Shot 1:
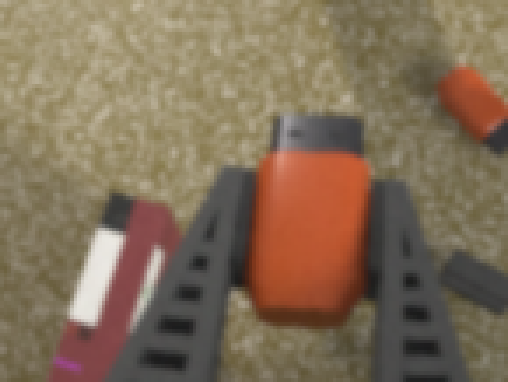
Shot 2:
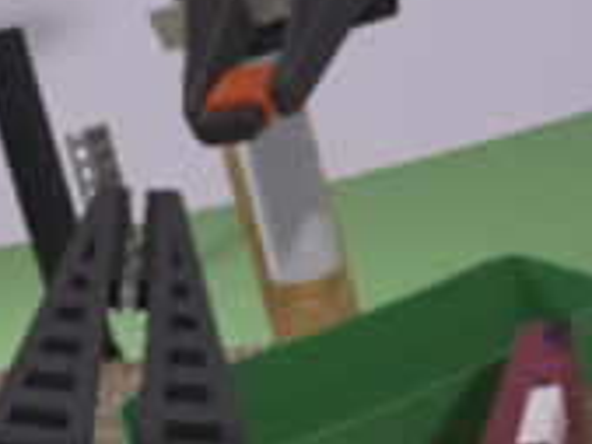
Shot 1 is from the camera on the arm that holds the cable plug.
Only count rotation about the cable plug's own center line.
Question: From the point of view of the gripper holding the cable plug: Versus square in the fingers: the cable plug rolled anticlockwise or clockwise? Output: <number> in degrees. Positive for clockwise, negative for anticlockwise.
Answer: -5
